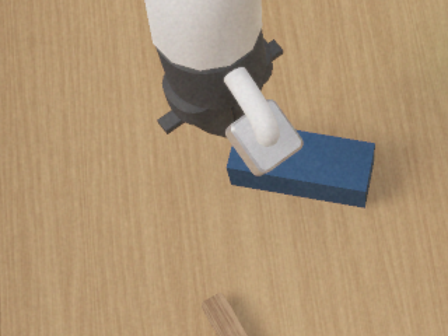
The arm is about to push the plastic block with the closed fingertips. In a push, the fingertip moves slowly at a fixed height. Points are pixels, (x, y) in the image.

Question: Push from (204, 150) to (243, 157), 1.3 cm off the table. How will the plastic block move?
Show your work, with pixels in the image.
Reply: In the image, it goes mostly right.
The center of mass is at (302, 164).
The push's line passes through the center of mass.
Pushing right, through the center of mass, slides it with almost no turn.
Answer: It slides along with almost no turn.
